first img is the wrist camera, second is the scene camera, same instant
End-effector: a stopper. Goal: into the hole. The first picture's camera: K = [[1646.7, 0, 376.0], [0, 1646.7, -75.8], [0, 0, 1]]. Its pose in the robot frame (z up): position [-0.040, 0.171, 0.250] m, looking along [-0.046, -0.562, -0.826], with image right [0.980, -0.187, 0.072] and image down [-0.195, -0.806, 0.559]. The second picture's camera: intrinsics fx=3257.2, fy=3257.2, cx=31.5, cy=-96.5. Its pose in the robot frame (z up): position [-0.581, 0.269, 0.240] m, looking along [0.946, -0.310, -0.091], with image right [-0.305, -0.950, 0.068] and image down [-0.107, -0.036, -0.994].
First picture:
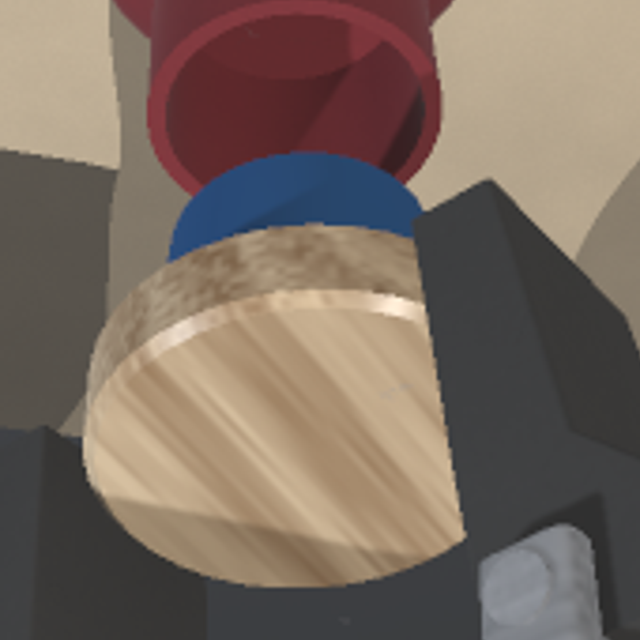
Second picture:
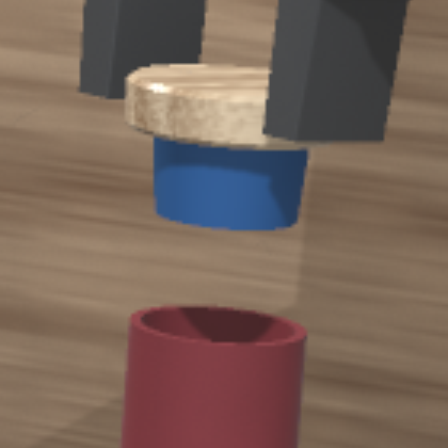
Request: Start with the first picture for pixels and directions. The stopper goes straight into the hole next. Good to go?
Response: Yes. It's lined up and straight, so slide it straight in.
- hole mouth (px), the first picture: x=295, y=117
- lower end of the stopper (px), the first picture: x=301, y=250
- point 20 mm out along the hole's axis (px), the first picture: x=302, y=255
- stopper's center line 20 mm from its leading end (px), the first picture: x=310, y=420
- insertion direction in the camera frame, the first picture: [-0.07, -0.56, 0.83]
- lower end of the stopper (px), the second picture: x=225, y=216
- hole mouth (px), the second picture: x=218, y=325
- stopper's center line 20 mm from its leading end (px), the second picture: x=234, y=102
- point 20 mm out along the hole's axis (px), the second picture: x=226, y=212
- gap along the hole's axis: 19.3 mm
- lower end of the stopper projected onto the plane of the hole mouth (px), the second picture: x=217, y=325
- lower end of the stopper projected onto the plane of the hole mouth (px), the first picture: x=295, y=117
